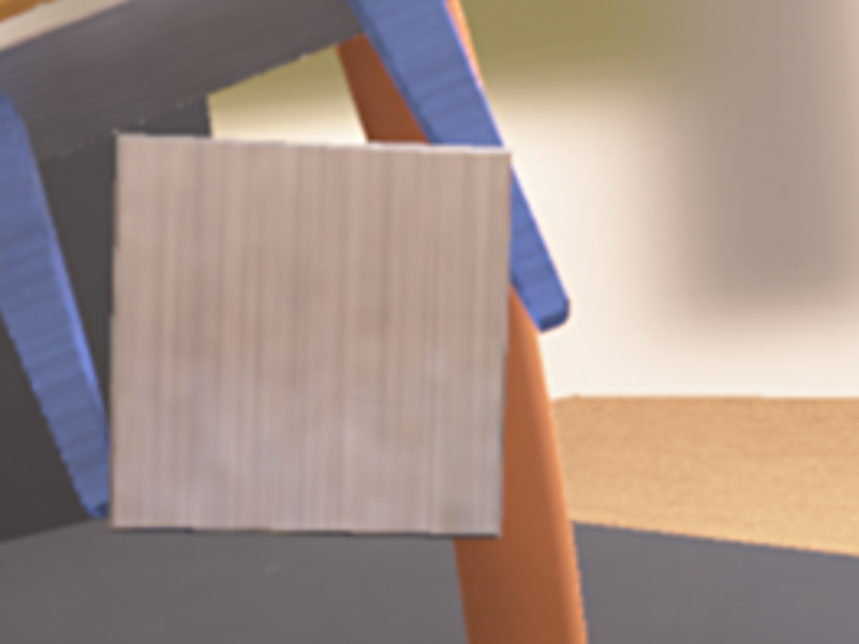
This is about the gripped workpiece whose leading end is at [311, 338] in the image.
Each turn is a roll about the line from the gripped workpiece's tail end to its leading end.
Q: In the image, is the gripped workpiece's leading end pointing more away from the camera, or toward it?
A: Toward
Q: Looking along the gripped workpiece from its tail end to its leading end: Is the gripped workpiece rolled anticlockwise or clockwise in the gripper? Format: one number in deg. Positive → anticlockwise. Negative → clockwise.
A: 24
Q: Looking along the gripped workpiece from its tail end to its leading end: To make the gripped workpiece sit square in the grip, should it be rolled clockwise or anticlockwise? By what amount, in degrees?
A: Clockwise, 24 deg
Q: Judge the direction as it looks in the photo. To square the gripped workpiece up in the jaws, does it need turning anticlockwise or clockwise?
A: Anticlockwise
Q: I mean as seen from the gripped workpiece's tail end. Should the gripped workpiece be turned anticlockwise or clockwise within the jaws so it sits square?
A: Clockwise
